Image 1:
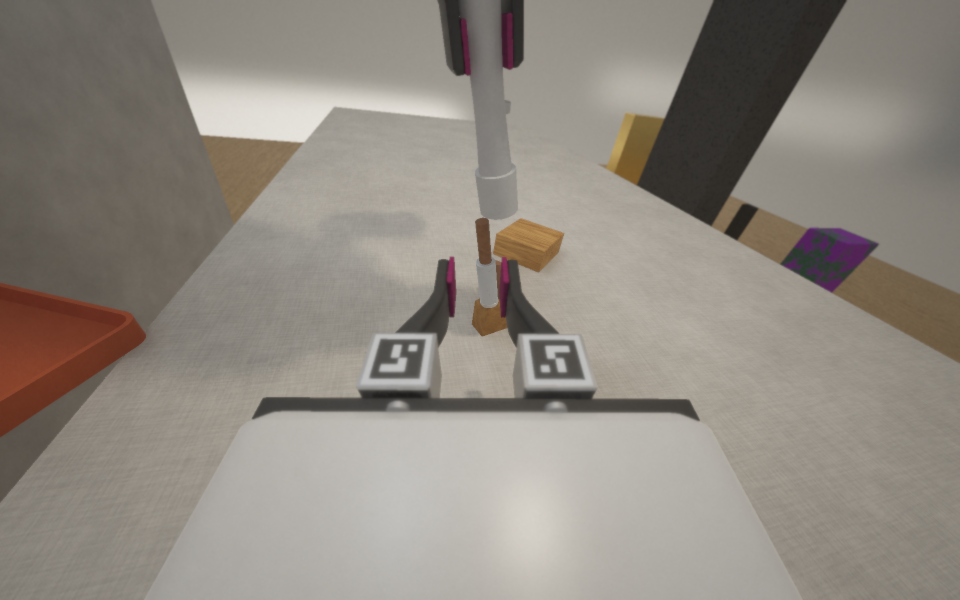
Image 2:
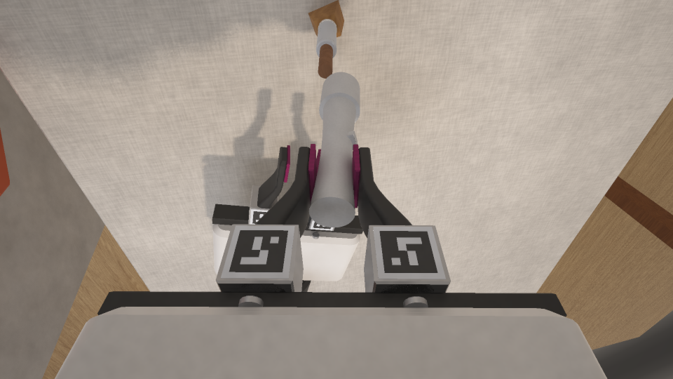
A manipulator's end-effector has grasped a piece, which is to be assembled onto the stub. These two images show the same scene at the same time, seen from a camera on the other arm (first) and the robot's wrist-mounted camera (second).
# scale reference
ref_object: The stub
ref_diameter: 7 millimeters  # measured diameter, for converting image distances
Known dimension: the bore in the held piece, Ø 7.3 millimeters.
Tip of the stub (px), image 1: (482, 221)
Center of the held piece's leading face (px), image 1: (499, 210)
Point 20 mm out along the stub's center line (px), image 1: (478, 182)
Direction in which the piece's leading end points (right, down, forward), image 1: [0.13, 0.70, 0.70]
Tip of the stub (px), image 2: (325, 71)
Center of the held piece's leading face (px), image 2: (341, 89)
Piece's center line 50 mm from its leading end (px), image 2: (336, 156)
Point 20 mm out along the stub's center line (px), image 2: (324, 92)
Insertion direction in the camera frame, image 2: [0.00, -0.71, 0.71]
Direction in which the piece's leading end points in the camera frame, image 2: [0.05, -0.71, 0.71]
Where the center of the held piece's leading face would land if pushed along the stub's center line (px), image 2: (341, 82)
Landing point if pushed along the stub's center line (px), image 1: (499, 223)
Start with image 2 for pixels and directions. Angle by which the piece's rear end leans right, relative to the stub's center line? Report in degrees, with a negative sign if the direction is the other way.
-3
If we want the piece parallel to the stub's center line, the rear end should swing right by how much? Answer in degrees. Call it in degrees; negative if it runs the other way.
+3
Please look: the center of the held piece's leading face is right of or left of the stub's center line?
Right
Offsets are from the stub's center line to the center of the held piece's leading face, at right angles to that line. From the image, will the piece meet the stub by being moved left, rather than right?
Yes
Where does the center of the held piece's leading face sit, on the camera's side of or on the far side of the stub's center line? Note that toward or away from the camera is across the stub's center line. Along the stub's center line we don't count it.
Far side
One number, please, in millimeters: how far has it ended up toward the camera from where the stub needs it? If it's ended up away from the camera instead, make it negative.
-5.3 mm
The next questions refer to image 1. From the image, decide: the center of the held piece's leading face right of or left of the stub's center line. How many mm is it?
Right, 8.7 mm
